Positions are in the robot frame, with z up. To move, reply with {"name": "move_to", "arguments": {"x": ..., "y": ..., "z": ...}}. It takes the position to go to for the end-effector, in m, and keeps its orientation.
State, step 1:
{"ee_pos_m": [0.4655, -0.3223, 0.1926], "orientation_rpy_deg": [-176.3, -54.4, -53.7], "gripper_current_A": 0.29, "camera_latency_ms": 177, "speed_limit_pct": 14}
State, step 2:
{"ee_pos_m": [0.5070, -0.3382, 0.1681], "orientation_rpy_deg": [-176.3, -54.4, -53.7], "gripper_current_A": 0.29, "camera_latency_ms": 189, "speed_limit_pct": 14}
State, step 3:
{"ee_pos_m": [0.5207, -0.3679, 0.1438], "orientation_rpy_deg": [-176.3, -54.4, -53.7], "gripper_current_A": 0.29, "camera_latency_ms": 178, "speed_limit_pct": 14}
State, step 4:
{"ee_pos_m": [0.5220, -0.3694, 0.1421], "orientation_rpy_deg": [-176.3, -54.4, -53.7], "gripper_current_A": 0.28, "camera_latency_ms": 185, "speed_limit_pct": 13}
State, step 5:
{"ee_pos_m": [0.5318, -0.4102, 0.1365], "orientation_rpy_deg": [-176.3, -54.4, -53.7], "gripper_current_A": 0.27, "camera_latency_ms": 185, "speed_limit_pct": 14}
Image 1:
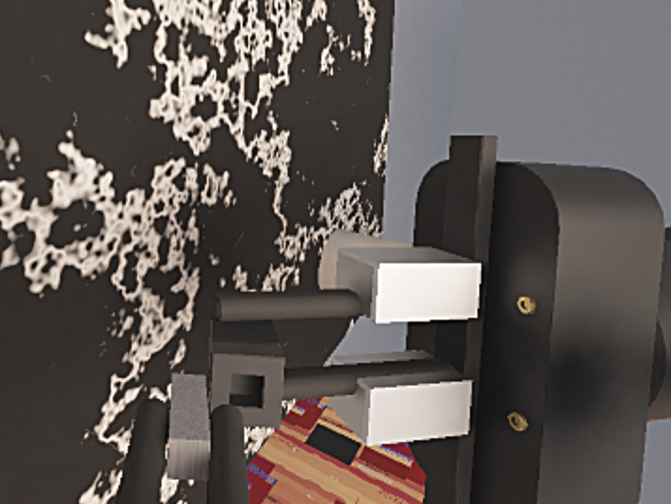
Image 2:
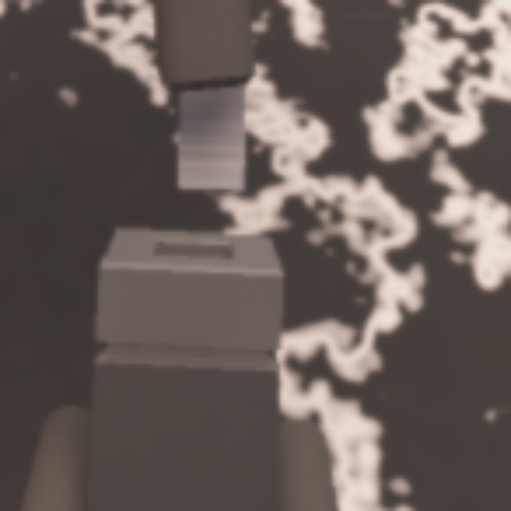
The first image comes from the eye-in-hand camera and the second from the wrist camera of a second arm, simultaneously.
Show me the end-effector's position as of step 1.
[0.4655, -0.3223, 0.1926]

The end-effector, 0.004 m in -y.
{"name": "move_to", "arguments": {"x": 0.5318, "y": -0.4142, "z": 0.1365}}

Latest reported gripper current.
0.27 A
